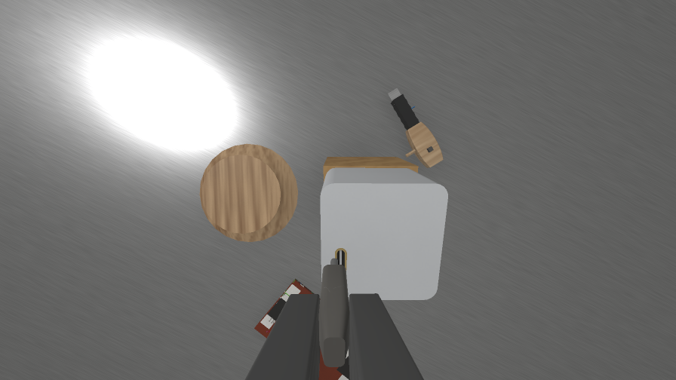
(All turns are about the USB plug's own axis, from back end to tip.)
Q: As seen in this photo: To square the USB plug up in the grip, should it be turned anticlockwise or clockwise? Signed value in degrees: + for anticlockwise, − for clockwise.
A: 0
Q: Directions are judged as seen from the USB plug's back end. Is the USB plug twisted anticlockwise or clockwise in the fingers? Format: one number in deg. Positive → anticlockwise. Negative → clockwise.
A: 0
